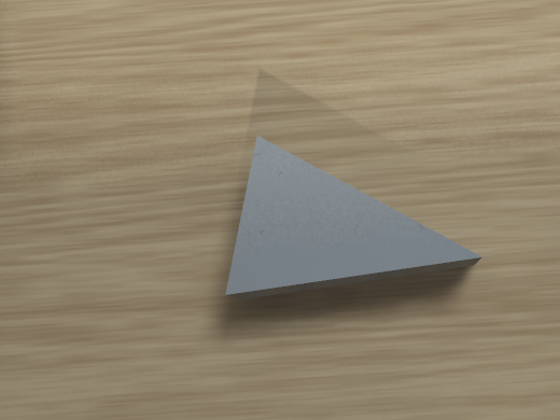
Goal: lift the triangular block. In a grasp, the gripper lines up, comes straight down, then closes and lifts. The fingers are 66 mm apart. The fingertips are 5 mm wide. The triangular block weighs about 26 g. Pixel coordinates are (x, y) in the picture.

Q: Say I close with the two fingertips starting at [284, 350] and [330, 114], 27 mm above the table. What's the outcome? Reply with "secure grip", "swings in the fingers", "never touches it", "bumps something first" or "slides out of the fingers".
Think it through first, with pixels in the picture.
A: Way in: clear.
Between the pads: nothing. They close 9 mm short of it.
Answer: never touches it
